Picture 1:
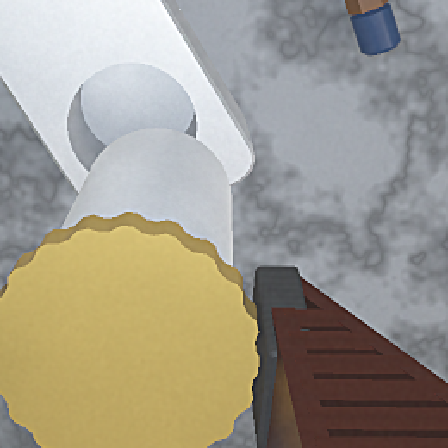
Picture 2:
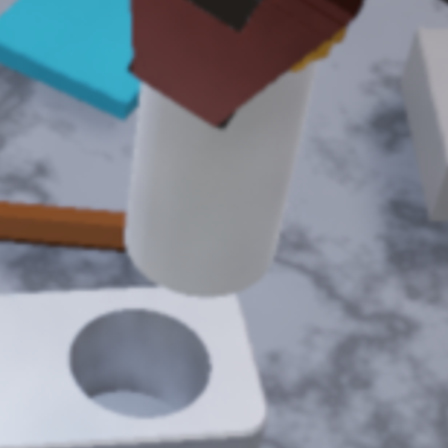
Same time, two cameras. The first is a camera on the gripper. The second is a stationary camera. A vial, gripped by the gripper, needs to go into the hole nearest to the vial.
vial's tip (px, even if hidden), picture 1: (158, 197)
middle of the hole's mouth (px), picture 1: (132, 126)
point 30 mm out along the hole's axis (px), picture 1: (123, 164)
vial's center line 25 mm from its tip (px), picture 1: (147, 245)
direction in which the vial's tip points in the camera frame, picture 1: [0.06, -0.28, 0.96]
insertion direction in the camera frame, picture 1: [0.01, -0.28, 0.96]
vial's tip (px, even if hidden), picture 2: (199, 243)
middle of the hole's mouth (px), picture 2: (140, 361)
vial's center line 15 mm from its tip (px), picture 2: (208, 188)
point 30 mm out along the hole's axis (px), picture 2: (155, 260)
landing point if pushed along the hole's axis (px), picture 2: (180, 349)
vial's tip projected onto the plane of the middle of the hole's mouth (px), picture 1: (162, 153)

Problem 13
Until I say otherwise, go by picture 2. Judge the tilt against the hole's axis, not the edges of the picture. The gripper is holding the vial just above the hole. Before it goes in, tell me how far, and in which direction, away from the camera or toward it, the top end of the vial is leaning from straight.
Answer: 2.6 degrees, toward the camera

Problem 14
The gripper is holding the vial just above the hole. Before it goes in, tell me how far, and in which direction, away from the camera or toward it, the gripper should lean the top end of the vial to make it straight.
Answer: 2.6 degrees, away from the camera

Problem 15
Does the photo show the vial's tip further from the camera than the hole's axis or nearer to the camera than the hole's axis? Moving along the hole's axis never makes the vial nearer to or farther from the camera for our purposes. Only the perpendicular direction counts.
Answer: further

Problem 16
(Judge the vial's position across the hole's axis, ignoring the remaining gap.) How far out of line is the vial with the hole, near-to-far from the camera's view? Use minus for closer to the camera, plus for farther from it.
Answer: +5.0 mm
